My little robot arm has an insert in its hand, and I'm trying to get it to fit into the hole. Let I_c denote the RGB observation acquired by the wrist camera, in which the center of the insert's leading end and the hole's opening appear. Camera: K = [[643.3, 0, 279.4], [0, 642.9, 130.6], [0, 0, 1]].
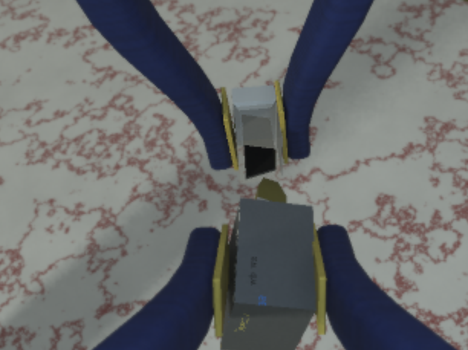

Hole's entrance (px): x=260, y=161
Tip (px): x=268, y=186
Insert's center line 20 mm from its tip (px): x=267, y=256
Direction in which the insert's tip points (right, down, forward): [0.01, -0.76, 0.65]
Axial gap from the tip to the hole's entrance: 26.4 mm
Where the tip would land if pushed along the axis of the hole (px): x=258, y=111
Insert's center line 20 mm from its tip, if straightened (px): x=278, y=255

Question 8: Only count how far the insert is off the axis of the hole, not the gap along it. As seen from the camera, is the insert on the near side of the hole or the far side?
near

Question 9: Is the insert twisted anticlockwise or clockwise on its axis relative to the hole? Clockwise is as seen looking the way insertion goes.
Clockwise

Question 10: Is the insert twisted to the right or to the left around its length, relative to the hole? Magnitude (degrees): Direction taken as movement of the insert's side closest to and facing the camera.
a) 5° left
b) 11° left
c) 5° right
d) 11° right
d
